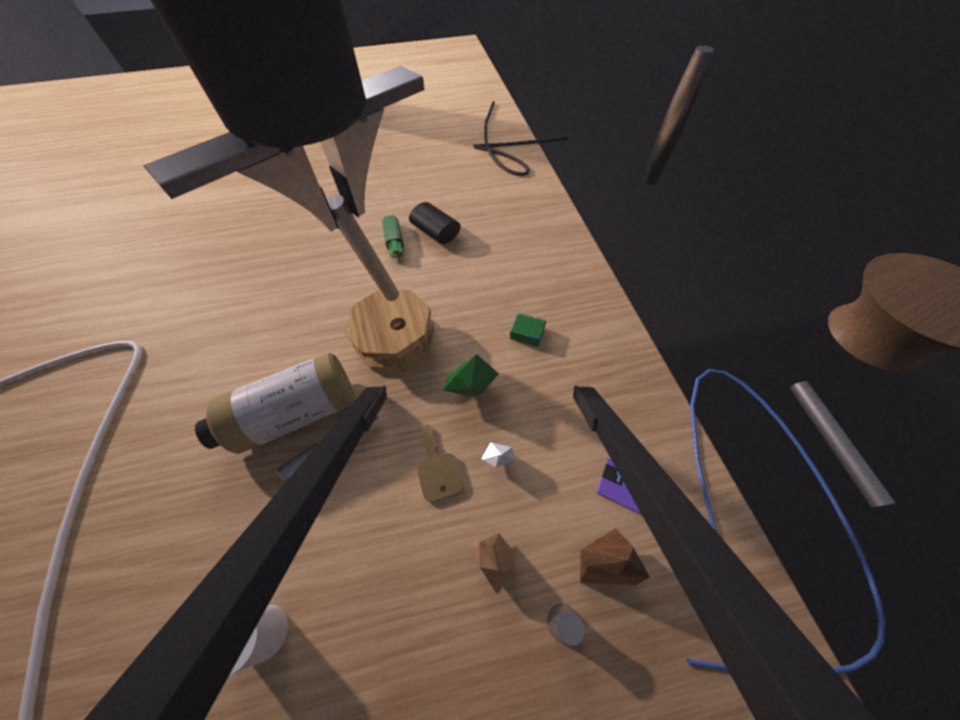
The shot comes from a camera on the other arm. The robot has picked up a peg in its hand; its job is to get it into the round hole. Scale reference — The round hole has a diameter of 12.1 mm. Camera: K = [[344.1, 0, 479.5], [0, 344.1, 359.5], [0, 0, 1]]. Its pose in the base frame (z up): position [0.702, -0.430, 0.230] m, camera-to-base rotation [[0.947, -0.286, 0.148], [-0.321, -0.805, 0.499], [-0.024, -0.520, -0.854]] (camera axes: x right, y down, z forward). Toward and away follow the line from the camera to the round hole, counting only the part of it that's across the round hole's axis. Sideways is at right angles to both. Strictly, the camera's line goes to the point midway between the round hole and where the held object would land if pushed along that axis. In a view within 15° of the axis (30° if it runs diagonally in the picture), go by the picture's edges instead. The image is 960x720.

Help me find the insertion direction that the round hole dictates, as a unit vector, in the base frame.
[0.00, 0.00, -1.00]

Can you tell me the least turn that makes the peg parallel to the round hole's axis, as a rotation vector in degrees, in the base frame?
[-4, 9, 0]

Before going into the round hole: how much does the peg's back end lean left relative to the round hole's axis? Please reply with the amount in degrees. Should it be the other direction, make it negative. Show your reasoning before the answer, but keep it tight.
Tip at (392, 295)
50 mm back along its center line: (360, 245)
If it were straight, that would be at (372, 238)
The difference has a component of 13.2 px left
At about 1.71 px/mm, that's 13.2 / 1.71 = 7.7 mm
Its back end leans asin(7.7 / 50) = 9° that way, so its tip points right
Final answer: 9

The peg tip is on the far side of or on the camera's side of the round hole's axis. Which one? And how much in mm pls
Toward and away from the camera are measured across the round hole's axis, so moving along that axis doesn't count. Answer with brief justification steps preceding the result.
Tip at (392, 295), round hole at (397, 323)
Gap along the axis ≈ 17.4 mm
Pushed straight in, it lands at (397, 310)
Its miss has a component of 12.7 px away from the camera
Scale that way ≈ 1.02 px/mm
Offset = 12.7 / 1.02 = 12.5 mm
Final answer: 12.5 mm to the far side

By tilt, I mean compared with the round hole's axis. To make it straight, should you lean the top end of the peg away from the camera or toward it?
away

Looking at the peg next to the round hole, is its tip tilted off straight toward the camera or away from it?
Its tip is tilted off away from the camera.

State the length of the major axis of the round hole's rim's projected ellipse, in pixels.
16

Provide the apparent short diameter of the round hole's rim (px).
13

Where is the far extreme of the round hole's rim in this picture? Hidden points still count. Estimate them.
(395, 318)

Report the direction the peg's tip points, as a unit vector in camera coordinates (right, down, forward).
[0.14, 0.42, 0.90]

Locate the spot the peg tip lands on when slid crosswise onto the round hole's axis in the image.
(392, 308)

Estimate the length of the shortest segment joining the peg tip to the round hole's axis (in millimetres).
12.9

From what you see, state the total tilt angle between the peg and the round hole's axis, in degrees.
9
